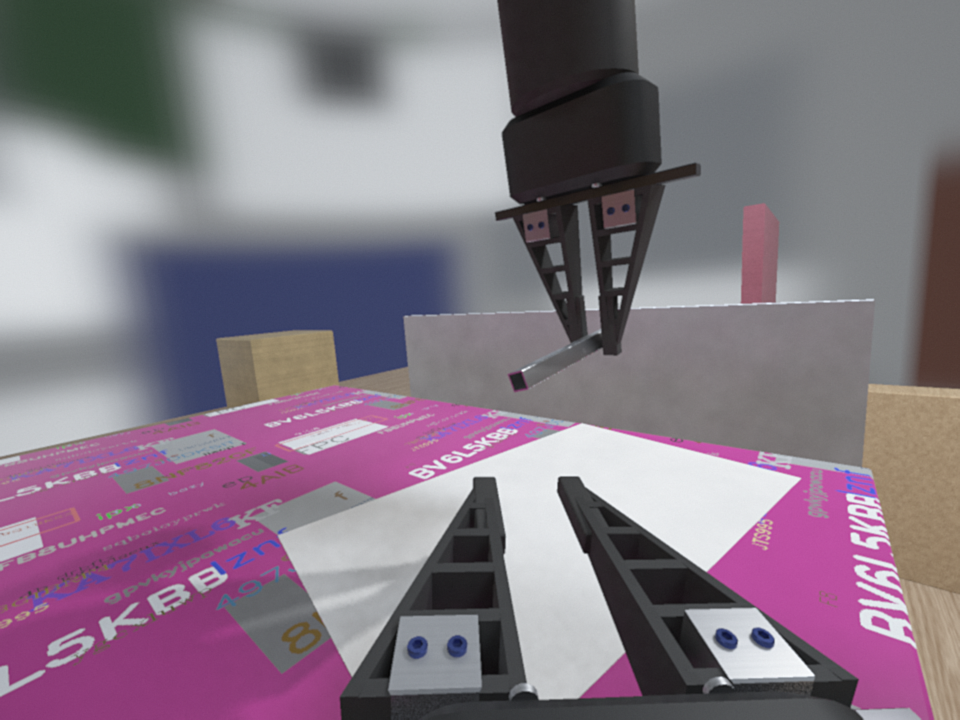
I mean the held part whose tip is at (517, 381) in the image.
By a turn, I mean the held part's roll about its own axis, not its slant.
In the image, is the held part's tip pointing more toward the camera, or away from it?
toward
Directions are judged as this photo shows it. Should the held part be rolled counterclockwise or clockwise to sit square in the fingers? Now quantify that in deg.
16 degrees clockwise
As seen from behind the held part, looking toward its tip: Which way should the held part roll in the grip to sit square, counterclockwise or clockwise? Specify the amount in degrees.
16 degrees counterclockwise
